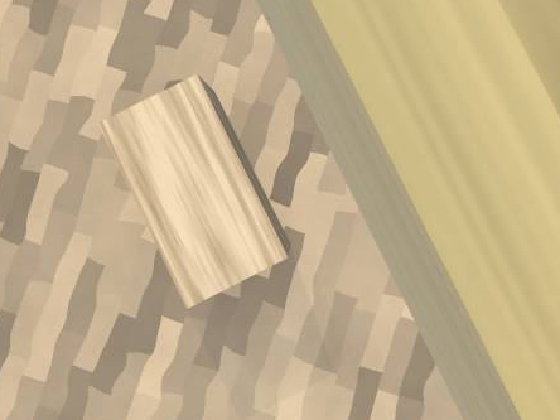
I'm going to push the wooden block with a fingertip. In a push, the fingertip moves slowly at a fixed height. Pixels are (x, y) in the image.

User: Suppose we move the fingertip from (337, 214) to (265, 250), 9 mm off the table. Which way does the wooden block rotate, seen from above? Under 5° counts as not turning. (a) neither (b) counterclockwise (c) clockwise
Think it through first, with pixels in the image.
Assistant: In the image, it goes mostly left.
The center of mass is at (202, 189). Projected to the push's height, it's at (208, 188).
The push's line passes below the center of mass.
Pushing left, below the center of mass, turns it clockwise.
Answer: c
